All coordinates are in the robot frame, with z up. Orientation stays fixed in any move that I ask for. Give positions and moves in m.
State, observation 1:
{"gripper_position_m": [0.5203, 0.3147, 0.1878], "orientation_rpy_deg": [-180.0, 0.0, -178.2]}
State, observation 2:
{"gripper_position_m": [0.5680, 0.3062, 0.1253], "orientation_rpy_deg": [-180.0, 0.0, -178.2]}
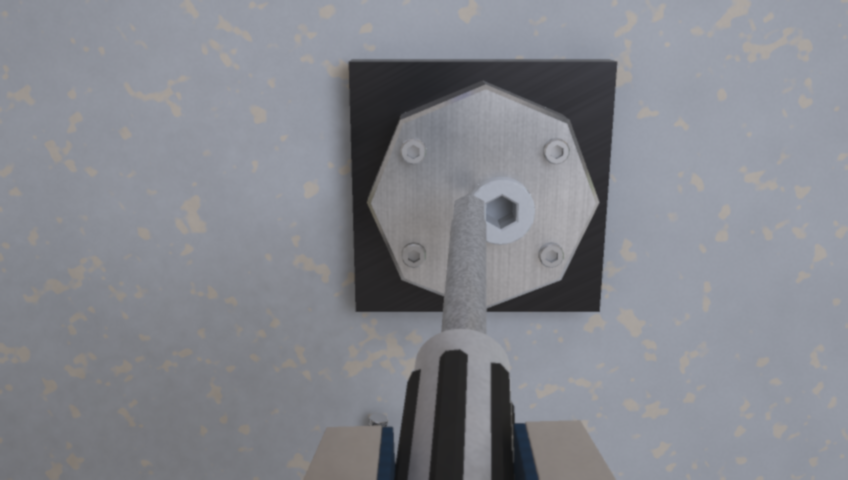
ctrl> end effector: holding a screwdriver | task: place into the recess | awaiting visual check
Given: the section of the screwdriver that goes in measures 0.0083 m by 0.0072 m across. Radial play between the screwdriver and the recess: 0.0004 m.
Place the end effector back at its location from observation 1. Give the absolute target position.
[0.5203, 0.3147, 0.1878]
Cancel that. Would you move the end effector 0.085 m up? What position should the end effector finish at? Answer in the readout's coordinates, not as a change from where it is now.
[0.5680, 0.3062, 0.2103]
